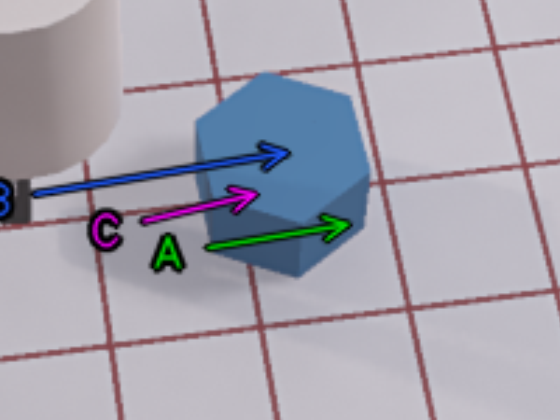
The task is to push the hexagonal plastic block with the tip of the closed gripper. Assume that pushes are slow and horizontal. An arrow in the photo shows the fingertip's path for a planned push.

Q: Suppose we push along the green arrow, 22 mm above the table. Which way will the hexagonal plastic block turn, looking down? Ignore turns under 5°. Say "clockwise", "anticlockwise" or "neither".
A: anticlockwise

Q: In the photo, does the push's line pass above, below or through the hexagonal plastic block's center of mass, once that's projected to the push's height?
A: Below it

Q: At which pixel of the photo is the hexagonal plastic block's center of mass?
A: (280, 174)

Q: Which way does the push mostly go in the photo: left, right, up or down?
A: right
